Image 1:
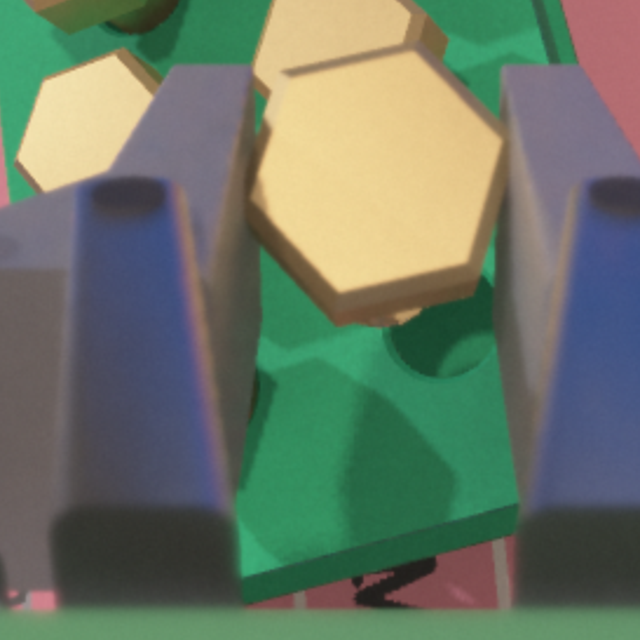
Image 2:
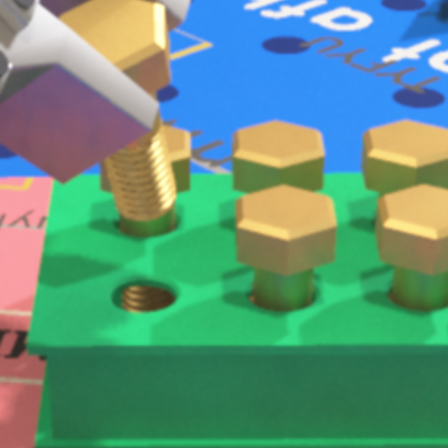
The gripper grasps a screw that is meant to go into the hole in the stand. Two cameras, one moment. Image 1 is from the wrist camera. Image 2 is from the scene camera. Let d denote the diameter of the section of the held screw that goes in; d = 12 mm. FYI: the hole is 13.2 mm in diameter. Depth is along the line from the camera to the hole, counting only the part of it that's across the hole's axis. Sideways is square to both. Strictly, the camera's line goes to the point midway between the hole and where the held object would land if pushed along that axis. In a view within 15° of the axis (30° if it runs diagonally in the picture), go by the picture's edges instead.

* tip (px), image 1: [377, 270]
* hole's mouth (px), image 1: [442, 318]
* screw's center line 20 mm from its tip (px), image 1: [377, 229]
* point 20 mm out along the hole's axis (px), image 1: [379, 281]
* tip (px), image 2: [146, 199]
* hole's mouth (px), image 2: [143, 293]
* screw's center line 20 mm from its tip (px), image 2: [128, 123]
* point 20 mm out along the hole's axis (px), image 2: [141, 202]
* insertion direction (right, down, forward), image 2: [0.01, 0.82, 0.57]
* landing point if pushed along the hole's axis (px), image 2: [148, 293]
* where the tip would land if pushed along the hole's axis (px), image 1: [442, 309]
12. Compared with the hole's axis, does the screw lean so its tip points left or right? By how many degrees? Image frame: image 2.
8 deg right
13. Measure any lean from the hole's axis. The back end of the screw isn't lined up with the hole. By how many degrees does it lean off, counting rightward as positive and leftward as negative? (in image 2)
-8°
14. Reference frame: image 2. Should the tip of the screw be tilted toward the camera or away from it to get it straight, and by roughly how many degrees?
Toward the camera, 19°
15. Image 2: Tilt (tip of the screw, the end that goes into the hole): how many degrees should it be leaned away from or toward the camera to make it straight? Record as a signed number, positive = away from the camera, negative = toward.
-19°
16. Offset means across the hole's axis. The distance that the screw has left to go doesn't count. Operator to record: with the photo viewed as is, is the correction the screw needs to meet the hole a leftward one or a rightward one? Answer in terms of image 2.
Leftward
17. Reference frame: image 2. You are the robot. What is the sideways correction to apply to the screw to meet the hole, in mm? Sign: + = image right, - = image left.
-0.9 mm
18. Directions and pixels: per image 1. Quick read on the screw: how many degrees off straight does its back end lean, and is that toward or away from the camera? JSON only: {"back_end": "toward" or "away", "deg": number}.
{"back_end": "toward", "deg": 19}
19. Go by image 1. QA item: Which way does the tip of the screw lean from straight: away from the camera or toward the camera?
The tip leans 19° away from the camera.
